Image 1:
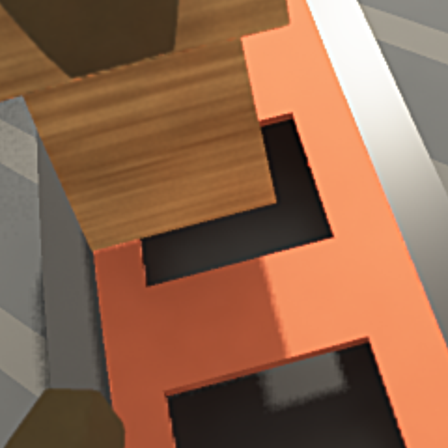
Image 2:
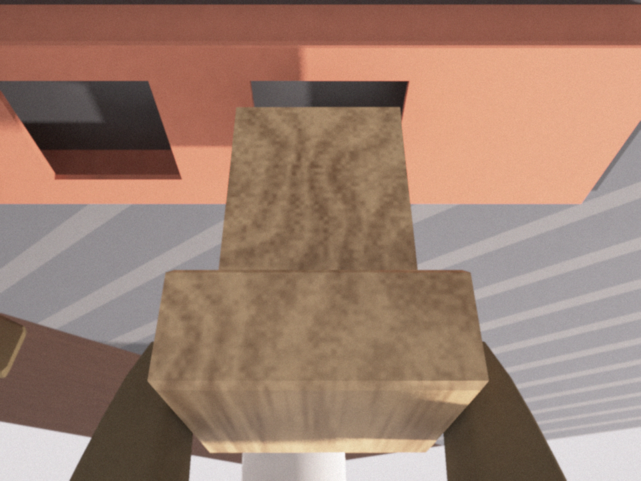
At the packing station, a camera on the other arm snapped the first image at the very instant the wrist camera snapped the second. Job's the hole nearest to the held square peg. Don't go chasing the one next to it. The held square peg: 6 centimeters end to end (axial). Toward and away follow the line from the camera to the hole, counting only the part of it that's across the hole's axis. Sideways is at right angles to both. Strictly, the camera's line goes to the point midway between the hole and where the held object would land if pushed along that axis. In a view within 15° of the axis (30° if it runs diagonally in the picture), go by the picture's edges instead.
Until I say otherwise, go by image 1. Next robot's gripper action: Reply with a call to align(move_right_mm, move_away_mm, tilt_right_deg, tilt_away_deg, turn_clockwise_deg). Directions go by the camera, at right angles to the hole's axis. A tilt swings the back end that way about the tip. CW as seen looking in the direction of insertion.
align(7.8, 2.1, 0, 0, 0)

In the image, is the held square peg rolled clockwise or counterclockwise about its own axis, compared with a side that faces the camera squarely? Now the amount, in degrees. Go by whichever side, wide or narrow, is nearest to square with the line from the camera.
5° clockwise
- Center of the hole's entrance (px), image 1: [223, 193]
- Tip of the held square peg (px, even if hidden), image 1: [172, 164]
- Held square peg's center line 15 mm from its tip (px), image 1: [153, 104]
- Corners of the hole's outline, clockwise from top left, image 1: [126, 154], [292, 112], [334, 237], [146, 287]
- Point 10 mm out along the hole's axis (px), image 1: [213, 158]
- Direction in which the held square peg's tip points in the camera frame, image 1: [0.05, 0.64, 0.76]
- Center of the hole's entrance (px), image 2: [328, 135]
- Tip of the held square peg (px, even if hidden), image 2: [318, 157]
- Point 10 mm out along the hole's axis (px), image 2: [328, 166]
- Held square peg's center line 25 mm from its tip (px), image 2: [318, 251]
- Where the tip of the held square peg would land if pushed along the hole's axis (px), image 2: [318, 114]
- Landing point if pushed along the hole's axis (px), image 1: [187, 212]
